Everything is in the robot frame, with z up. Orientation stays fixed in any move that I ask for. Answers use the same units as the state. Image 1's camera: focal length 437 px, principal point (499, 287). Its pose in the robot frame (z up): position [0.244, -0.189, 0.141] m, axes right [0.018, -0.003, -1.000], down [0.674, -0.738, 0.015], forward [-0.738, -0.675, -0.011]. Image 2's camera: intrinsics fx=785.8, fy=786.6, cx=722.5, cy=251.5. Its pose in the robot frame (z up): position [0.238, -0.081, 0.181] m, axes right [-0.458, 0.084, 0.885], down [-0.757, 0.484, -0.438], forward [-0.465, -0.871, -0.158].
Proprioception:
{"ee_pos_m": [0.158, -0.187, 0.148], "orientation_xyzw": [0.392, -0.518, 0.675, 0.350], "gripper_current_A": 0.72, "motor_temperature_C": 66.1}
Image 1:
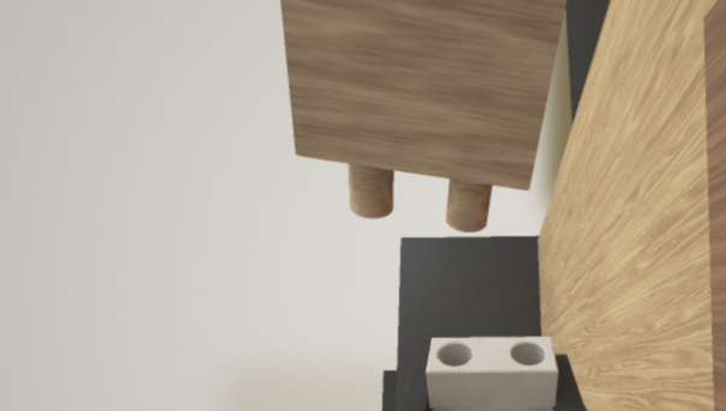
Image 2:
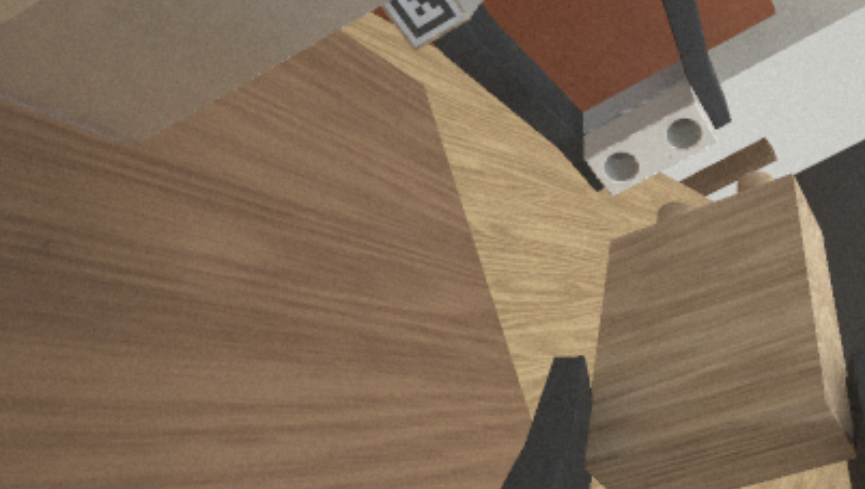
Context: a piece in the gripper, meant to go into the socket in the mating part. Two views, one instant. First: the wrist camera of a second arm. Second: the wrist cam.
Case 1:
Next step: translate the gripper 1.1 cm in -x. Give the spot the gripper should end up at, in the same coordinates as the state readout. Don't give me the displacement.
[0.147, -0.187, 0.148]

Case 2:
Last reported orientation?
[0.392, -0.518, 0.675, 0.350]
